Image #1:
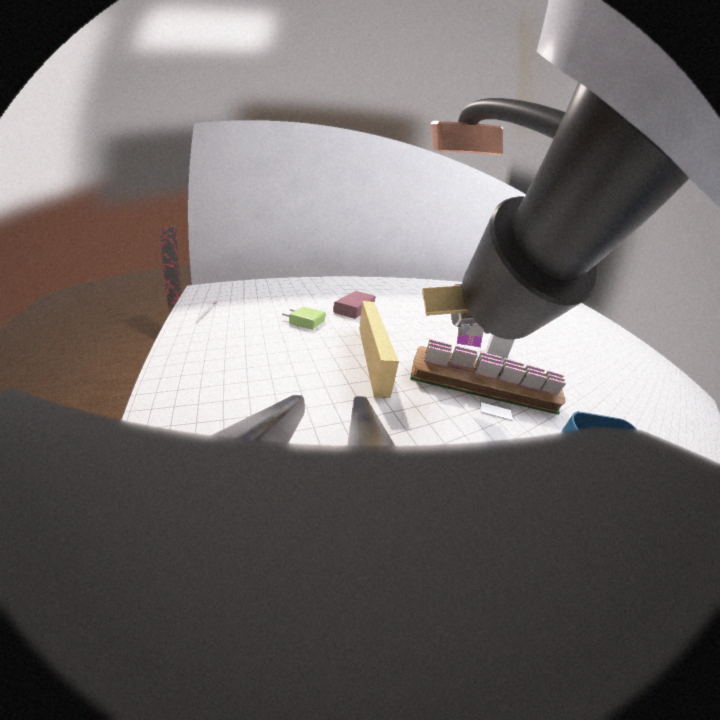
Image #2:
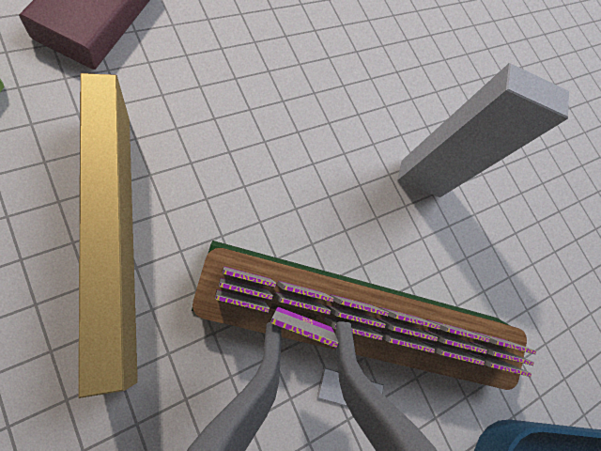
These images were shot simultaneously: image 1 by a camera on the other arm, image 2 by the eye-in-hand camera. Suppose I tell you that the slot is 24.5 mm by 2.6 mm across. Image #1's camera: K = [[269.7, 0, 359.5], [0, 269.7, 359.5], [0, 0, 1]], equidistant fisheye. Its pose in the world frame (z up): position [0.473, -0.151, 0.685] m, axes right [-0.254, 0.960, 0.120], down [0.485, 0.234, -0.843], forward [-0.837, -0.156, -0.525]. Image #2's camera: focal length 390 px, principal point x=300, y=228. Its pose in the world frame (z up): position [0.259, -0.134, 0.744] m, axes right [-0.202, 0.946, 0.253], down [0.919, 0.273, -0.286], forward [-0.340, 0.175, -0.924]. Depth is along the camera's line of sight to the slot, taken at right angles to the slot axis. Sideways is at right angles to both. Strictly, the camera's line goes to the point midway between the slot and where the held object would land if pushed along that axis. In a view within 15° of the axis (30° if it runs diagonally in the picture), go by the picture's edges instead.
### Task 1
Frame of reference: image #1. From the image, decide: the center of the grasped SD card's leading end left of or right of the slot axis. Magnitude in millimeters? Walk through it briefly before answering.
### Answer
Leading end at x=468, y=345, slot at x=460, y=369
Gap along the axis ≈ 31.5 mm
Pushed straight in, it lands at x=458, y=367
Its miss has a component of 2.5 px left
Scale that way ≈ 0.96 px/mm
Offset = 2.5 / 0.96 = 2.6 mm
Answer: Left, 2.6 mm

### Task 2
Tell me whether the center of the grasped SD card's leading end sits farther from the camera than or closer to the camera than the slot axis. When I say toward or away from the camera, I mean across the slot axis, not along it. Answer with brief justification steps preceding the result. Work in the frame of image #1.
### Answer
Image #1: leading end at x=468, y=345, slot at x=460, y=369
Image #2: leading end at x=303, y=319, slot at x=294, y=311
Let g be the gap along the axis, d the offset away from image #1's camera, and s the offset to the right in image #1
s ≈ -2.7 mm
In image #1 it looks 23.8 mm out along the axis: 0.74 g + 0.68 d = 23.8
In image #2 it looks -0.3 mm across the axis (down is positive): -0.98 d - 0.21 s = -0.3
Solving: g = 31.3 mm, d = 0.9 mm
Answer: Farther

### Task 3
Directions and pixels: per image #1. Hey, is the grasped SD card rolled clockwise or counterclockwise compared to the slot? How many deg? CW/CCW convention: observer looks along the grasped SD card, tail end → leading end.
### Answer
Clockwise, 5°

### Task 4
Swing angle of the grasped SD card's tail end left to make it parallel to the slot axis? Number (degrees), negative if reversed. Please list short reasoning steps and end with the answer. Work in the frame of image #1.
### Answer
Leading end at x=468, y=345
20 mm back along its center line: x=471, y=328
If it were straight, that would be at x=475, y=329
The difference has a component of 4.1 px left
At about 1.09 px/mm, that's 4.1 / 1.09 = 3.8 mm
Its tail end leans asin(3.8 / 20) = 11° that way, so its leading end points right
Answer: -11

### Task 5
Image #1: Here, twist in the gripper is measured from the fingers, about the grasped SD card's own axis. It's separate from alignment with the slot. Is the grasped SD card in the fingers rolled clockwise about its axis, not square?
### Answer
Yes
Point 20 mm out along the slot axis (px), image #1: x=467, y=355
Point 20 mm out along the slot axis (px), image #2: x=302, y=319
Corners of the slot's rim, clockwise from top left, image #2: x=271, y=303, x=318, y=314, x=317, y=319, x=270, y=308
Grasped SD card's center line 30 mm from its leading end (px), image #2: x=304, y=331
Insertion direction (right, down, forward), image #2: [-0.19, 0.04, 0.98]
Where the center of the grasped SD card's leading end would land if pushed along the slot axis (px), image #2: x=291, y=307

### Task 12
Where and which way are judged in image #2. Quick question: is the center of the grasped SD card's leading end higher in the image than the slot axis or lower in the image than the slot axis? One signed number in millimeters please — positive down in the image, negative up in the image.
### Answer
-2.1

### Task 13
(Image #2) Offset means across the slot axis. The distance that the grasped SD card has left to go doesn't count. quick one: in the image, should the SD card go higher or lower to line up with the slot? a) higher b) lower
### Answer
b

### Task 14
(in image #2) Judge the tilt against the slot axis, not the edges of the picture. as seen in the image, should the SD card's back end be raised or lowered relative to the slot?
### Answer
it should be lowered.
